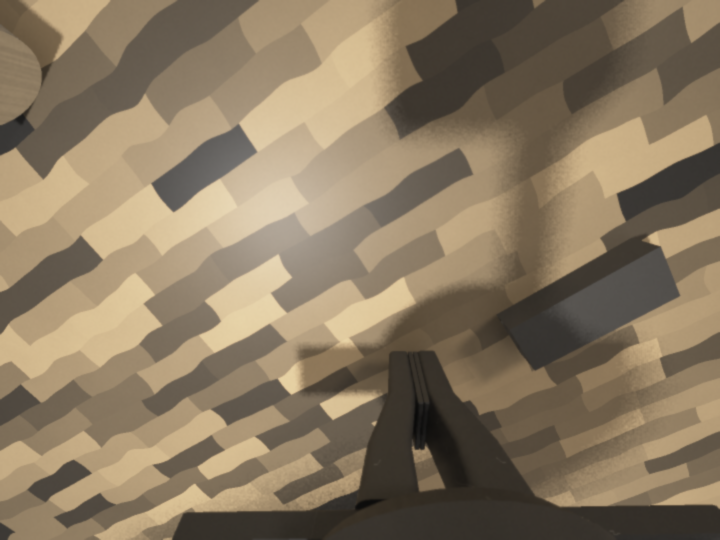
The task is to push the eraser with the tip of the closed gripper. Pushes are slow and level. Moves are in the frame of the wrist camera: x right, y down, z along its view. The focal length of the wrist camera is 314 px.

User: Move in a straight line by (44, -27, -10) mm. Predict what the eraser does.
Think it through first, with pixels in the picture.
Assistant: The push goes from (411, 373) to (542, 304).
In the picture, it goes mostly right.
The center of mass is at (582, 305).
The push's line passes above the center of mass.
Pushing right, above the center of mass, turns it clockwise.
Answer: It slides, and turns clockwise by about 20° (seen from above).

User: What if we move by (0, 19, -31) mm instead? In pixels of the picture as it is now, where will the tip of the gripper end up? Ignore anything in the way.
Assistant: (429, 477)

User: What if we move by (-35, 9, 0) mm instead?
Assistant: (318, 396)
